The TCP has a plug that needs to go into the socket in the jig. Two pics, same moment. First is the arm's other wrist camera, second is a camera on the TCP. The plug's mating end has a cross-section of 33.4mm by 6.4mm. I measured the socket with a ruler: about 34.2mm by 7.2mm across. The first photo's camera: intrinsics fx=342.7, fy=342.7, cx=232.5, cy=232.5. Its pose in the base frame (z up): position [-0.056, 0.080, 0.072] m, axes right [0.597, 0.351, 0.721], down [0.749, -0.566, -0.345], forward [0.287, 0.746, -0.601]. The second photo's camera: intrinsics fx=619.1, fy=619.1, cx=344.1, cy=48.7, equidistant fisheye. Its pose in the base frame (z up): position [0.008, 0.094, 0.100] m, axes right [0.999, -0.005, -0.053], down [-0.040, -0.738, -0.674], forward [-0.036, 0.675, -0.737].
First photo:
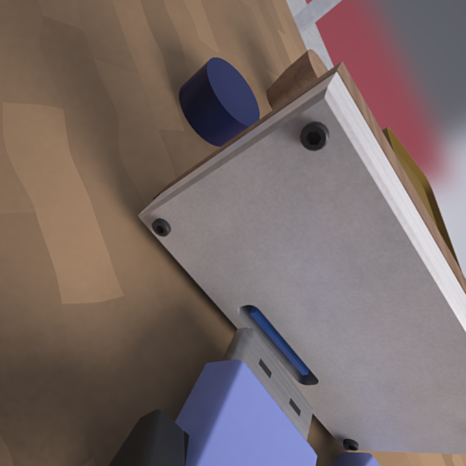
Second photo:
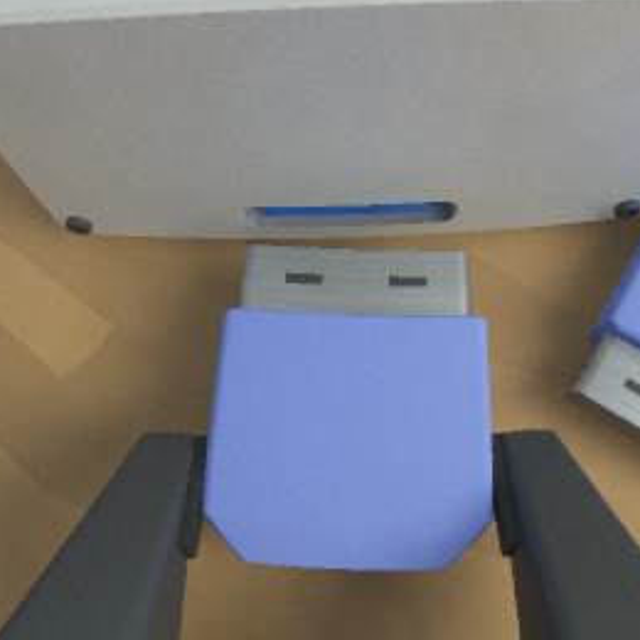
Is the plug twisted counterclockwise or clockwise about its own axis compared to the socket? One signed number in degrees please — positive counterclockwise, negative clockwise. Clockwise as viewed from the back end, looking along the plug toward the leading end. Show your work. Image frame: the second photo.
Across its leading end, its midline runs from (246, 250) to (467, 257)
Matched to the socket, that would run from (247, 252) to (468, 255)
So it's rolled about 3° clockwise
Answer: -3

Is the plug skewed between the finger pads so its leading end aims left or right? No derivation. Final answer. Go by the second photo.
Right

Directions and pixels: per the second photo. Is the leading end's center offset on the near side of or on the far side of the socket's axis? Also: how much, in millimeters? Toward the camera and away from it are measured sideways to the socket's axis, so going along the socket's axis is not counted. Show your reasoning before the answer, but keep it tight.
The second photo: leading end at (356, 256), socket at (348, 216)
The first photo: leading end at (275, 371), socket at (279, 347)
Let g be the gap along the axis, d the offset away from the second photo's camera, and s the offset to the right in the second photo
s ≈ 1.2 mm
In the second photo it looks 6.1 mm out along the axis: 0.89 g + 0.45 d = 6.1
In the first photo it looks 1.0 mm across the axis (right is positive): -0.73 d + 0.68 s = 1.0
Solving: g = 7.0 mm, d = -0.3 mm
Answer: 0.3 mm to the near side

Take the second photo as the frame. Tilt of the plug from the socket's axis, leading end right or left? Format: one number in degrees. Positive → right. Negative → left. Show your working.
Leading end at (356, 256)
30 mm back along its center line: (349, 455)
If it were straight, that would be at (359, 455)
The difference has a component of 10.3 px left
At about 7.64 px/mm, that's 10.3 / 7.64 = 1.3 mm
Its back end leans asin(1.3 / 30) = 2° that way, so its leading end points right
Answer: 2

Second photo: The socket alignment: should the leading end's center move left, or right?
Left

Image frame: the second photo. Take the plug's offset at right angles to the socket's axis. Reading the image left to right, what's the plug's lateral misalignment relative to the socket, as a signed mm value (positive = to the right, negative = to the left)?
+1.2 mm

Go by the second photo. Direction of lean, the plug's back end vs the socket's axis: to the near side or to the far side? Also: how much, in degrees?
0°
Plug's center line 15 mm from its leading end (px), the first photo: (257, 425)
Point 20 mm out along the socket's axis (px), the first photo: (258, 415)
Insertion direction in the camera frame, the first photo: [0.35, -0.57, 0.75]
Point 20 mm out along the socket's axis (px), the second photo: (349, 339)
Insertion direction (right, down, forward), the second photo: [-0.01, -0.74, 0.67]
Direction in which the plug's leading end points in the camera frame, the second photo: [0.04, -0.74, 0.67]
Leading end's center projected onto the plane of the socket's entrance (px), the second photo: (356, 215)
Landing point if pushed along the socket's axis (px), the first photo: (282, 350)

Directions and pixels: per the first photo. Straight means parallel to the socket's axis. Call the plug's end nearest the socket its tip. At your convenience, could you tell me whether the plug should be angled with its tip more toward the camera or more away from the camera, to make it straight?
Toward
